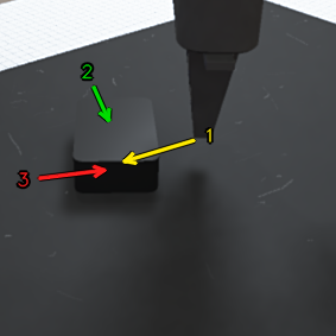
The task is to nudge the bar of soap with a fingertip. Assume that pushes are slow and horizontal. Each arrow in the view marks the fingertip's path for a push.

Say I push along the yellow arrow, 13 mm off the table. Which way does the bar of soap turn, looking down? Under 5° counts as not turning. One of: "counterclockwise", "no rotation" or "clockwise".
clockwise
